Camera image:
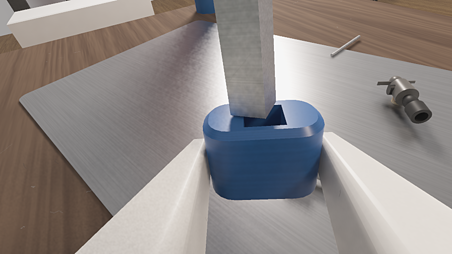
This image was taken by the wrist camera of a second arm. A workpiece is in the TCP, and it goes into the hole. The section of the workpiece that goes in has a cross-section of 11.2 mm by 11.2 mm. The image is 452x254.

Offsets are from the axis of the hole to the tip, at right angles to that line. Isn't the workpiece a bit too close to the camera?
No
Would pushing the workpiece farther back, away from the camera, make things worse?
Yes
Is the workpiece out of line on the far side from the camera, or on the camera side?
On the far side from the camera, 2.9 mm.
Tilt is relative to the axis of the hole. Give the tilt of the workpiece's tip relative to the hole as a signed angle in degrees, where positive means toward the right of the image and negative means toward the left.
+3°
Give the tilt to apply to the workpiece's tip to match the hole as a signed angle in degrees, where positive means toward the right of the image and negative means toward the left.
-3°
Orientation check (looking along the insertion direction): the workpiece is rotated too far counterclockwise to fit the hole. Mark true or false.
False
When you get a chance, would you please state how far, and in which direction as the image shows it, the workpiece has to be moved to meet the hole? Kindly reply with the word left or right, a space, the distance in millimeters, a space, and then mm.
right 2.9 mm
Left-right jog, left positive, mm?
-2.9 mm
